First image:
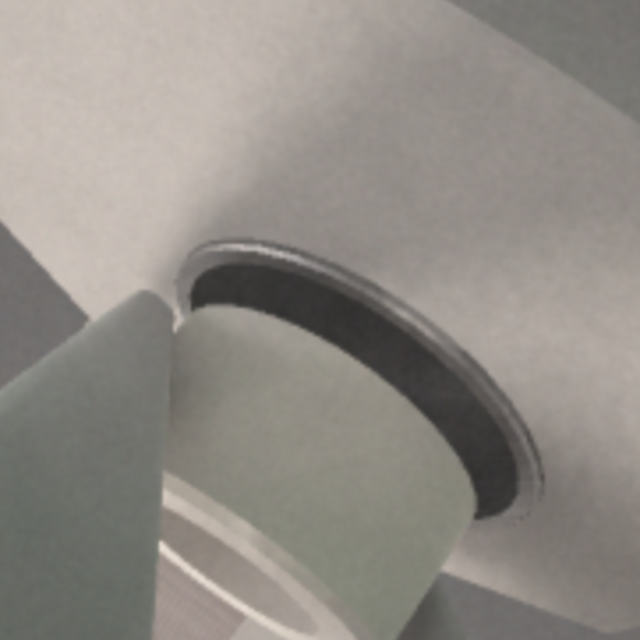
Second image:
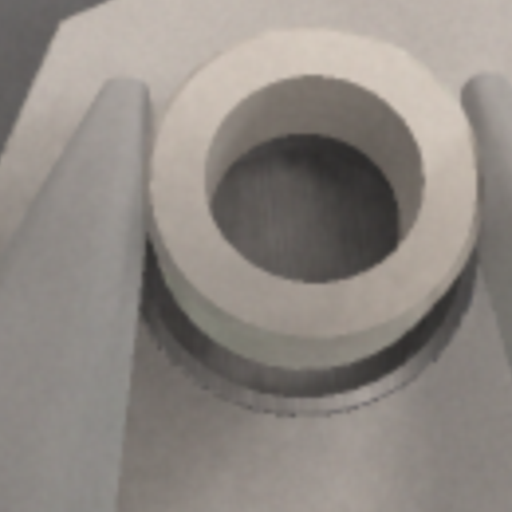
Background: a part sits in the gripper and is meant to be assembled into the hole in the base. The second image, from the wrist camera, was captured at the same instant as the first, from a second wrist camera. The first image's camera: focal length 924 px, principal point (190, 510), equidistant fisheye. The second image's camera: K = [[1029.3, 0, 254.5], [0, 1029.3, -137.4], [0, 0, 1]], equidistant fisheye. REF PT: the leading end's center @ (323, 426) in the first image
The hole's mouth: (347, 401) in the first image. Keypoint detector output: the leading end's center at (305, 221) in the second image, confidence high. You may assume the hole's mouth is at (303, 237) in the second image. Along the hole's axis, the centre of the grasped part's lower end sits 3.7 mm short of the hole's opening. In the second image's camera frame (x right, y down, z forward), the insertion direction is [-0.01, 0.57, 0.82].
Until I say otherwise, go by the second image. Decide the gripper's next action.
It's lined up and straight, so guide it straight in.
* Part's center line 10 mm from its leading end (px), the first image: (273, 496)
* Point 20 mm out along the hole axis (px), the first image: (247, 543)
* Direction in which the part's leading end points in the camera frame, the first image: [0.58, -0.79, 0.20]
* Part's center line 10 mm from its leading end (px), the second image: (309, 200)
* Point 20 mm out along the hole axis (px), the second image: (312, 195)
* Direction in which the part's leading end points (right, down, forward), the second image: [-0.01, 0.57, 0.82]
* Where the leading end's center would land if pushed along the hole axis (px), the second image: (303, 228)
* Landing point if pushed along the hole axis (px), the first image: (341, 401)
